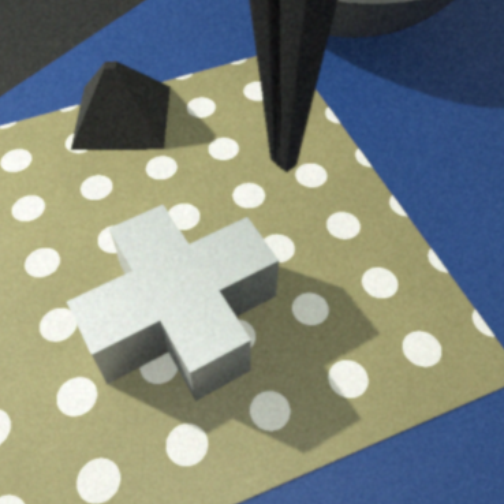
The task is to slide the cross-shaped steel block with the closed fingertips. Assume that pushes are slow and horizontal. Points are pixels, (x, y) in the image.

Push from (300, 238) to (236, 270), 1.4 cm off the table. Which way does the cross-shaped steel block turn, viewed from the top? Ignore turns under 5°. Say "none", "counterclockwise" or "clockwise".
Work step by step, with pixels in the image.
In the image, it goes mostly left.
The center of mass is at (178, 298).
The push's line passes through the center of mass.
Pushing left, through the center of mass, slides it with almost no turn.
Answer: none
